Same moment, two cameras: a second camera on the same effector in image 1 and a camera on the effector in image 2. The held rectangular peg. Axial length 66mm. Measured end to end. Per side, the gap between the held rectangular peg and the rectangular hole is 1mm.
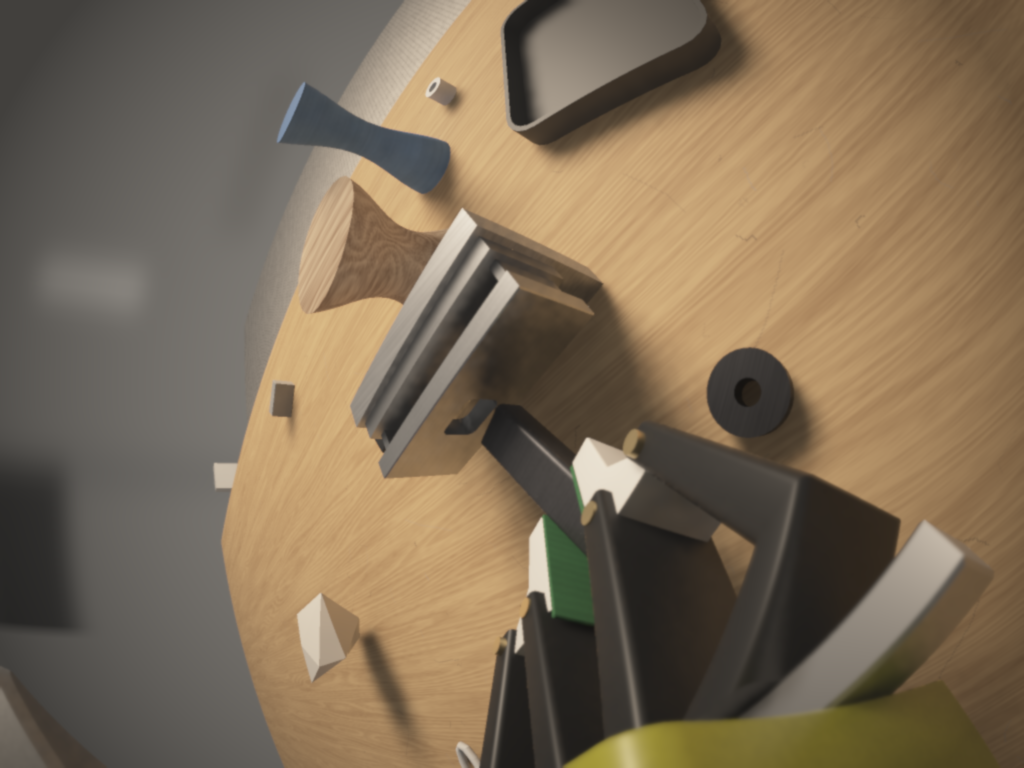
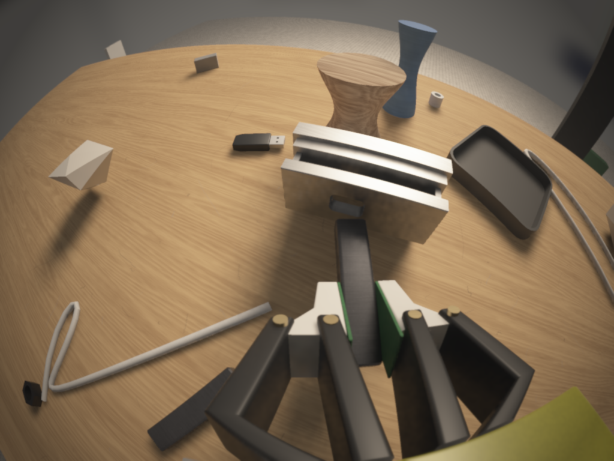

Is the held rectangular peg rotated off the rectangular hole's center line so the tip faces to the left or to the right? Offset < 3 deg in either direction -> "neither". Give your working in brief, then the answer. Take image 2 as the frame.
Tip at [349, 224]
50 mm back along its center line: [359, 328]
If it were straight, that would be at [320, 324]
The difference has a component of 37.5 px to the right
At about 2.49 px/mm, that's 37.5 / 2.49 = 15.1 mm
Its tail end leans asin(15.1 / 50) = 18° that way, so its tip points to the left
Final answer: Left

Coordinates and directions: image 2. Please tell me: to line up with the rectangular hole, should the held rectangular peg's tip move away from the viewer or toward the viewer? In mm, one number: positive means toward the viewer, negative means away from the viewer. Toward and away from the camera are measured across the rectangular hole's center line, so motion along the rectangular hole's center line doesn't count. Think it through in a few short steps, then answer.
Image 2: tip at [349, 224], rectangular hole at [346, 206]
Image 1: tip at [500, 423], rectangular hole at [470, 418]
Let g be the gap along the axis, d the offset away from image 2's camera, and s the offset to the right in image 2
s ≈ 3.7 mm
In image 2 it looks 7.9 mm out along the axis: 0.79 g + 0.61 d - 0.01 s = 7.9
In image 1 it looks 7.1 mm across the axis (right is positive): 0.65 d + 0.76 s = 7.1
Solving: g = 5.0 mm, d = 6.6 mm
Final answer: 6.6

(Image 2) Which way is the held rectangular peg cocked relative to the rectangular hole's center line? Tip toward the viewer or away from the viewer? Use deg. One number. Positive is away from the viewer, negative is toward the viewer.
3
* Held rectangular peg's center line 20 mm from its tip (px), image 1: [540, 463]
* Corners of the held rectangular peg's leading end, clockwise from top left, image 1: [497, 404], [519, 406], [502, 441], [480, 441]
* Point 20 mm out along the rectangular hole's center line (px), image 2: [336, 241]
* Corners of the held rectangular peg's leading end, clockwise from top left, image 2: [337, 218], [364, 218], [360, 229], [335, 229]
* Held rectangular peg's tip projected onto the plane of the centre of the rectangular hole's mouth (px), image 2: [351, 216]
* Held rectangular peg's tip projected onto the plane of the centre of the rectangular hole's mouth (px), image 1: [493, 411]

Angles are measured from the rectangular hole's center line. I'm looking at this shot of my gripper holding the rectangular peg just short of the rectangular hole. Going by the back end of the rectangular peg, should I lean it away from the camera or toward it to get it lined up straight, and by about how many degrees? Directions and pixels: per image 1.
Away from the camera, 14°

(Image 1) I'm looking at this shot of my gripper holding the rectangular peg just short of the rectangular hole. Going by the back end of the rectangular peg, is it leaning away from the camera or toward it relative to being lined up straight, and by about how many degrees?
Toward the camera, 14°
